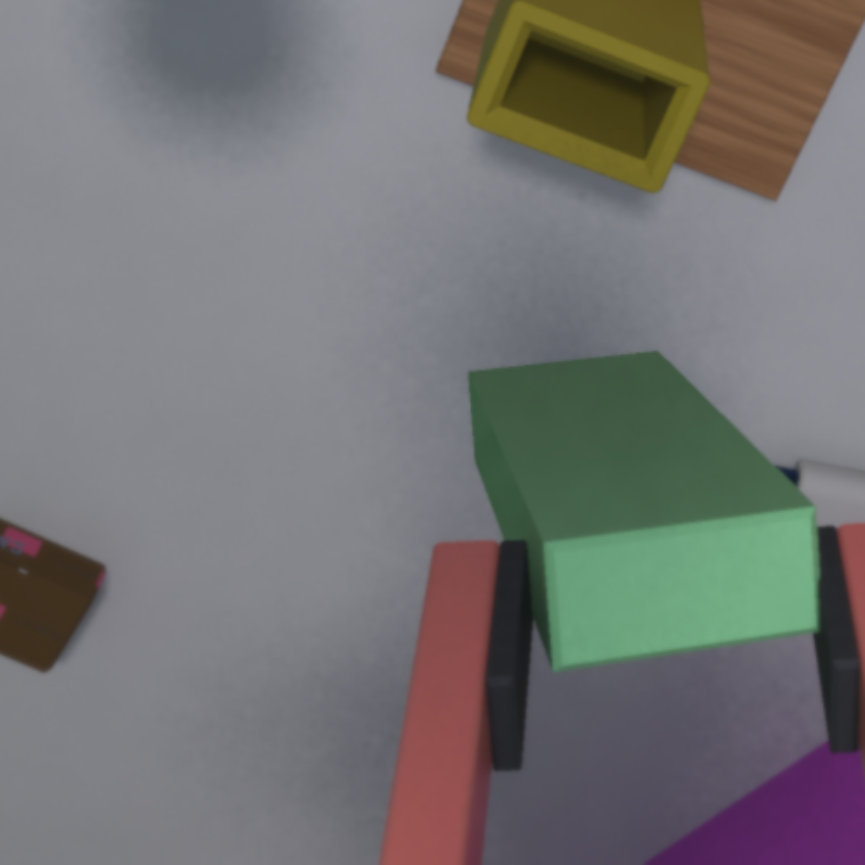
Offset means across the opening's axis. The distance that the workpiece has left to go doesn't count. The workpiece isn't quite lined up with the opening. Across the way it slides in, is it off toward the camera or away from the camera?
away

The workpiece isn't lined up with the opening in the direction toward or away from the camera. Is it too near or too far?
Too far

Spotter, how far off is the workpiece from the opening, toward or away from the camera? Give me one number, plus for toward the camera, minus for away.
-1.3 mm

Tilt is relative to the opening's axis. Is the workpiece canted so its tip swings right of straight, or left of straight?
Left

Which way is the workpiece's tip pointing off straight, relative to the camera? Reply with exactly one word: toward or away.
away

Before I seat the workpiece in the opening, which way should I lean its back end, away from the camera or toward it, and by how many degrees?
Away from the camera, by 19 degrees.

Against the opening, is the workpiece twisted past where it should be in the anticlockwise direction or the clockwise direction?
anticlockwise
